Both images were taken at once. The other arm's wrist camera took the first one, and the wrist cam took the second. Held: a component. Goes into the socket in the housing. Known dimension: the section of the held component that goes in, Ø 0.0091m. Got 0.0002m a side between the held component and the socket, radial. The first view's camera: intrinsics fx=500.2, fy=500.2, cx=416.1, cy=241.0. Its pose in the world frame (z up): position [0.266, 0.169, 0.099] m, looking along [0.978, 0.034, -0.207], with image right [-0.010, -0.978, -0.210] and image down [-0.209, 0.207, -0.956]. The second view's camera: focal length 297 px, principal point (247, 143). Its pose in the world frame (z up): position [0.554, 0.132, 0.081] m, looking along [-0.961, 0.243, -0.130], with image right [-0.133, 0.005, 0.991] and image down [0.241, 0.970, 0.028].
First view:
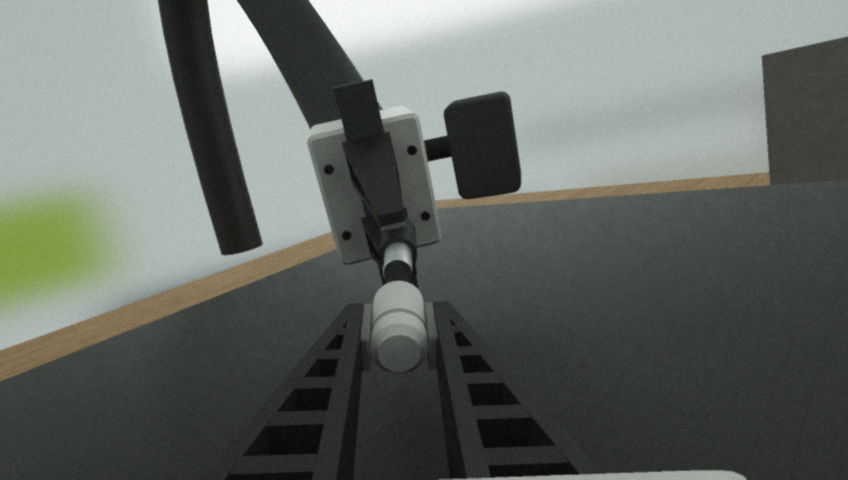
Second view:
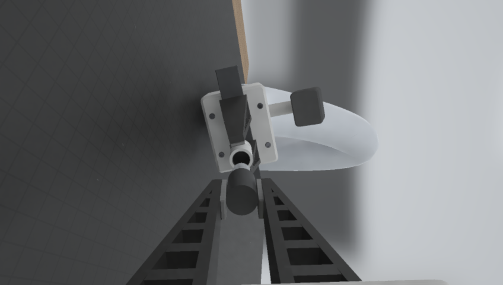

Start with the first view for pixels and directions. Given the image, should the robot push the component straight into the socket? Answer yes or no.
Yes. It's lined up and straight, so slide it straight in.
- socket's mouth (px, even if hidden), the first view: (398, 303)
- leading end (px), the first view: (397, 272)
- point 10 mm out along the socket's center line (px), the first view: (398, 287)
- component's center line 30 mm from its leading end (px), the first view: (398, 238)
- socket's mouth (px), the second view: (241, 159)
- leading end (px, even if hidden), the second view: (241, 171)
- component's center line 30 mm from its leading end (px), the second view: (241, 194)
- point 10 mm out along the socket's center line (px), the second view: (241, 165)
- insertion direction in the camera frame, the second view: [-0.02, -0.24, 0.97]
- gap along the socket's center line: 20.0 mm
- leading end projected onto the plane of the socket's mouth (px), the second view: (241, 159)
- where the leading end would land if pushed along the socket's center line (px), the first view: (398, 303)
